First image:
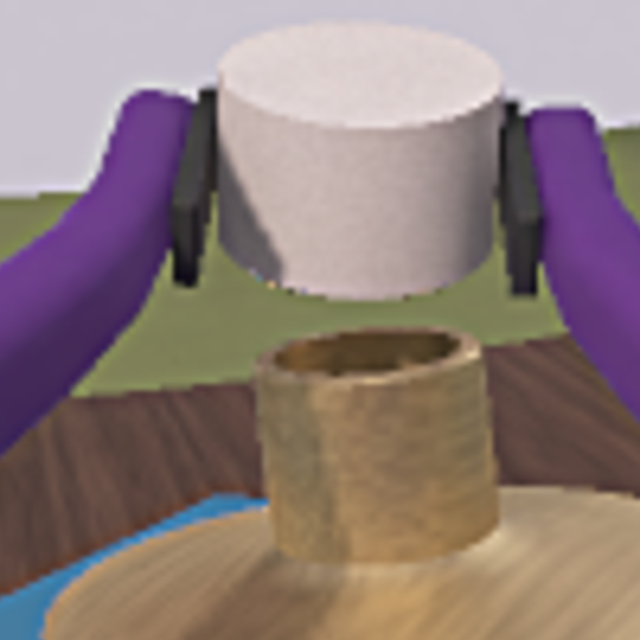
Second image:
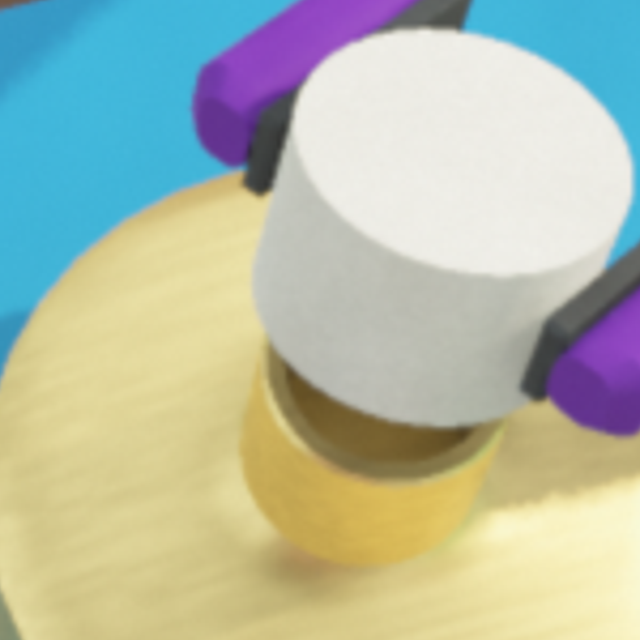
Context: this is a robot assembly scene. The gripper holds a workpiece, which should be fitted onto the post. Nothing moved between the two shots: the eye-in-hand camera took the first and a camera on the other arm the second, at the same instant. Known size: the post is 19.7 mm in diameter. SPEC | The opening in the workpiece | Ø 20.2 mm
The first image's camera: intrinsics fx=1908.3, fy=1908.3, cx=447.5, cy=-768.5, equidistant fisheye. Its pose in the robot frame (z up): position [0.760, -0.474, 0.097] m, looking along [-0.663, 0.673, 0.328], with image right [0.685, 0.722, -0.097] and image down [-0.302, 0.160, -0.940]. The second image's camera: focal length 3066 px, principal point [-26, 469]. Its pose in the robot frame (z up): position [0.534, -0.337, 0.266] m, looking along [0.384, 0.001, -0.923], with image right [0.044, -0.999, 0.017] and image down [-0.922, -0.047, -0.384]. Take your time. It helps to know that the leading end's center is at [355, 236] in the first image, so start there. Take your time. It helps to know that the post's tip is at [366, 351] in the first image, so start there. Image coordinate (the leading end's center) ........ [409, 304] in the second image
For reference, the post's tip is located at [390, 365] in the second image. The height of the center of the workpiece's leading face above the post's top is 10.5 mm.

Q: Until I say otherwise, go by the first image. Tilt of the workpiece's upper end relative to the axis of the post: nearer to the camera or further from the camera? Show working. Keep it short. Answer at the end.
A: If it were straight, the workpiece would be seen about 79° from end-on
It's seen about 63° from end-on
Its upper end leans 79 - 63 = 16° nearer to the camera, so its leading end points further from the camera
Answer: nearer
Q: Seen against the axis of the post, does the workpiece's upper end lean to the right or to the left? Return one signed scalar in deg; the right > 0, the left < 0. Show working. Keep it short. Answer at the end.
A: Leading end at [355, 236]
10 mm back along its center line: [359, 133]
If it were straight, that would be at [344, 125]
The difference has a component of 13.6 px to the right
At about 11.9 px/mm, that's 13.6 / 11.9 = 1.1 mm
Its upper end leans asin(1.1 / 10) = 6° that way, so its leading end points to the left
Answer: 6
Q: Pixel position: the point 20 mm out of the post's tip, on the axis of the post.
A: [343, 131]
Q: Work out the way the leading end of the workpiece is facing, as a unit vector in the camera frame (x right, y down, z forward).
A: [-0.04, 1.00, -0.05]
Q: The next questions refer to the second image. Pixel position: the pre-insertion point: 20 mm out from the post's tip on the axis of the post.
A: [431, 245]
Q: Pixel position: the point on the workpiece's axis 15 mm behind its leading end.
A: [460, 157]
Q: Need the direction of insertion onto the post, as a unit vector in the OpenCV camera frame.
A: [-0.02, 0.38, 0.92]
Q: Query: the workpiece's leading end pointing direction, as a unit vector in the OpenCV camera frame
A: [-0.12, 0.63, 0.76]
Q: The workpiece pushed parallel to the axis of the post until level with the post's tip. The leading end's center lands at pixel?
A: [389, 364]
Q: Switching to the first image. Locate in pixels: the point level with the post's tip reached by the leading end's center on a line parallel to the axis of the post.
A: [368, 351]
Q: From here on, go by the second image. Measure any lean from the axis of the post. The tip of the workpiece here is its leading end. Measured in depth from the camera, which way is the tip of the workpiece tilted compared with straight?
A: Toward the camera
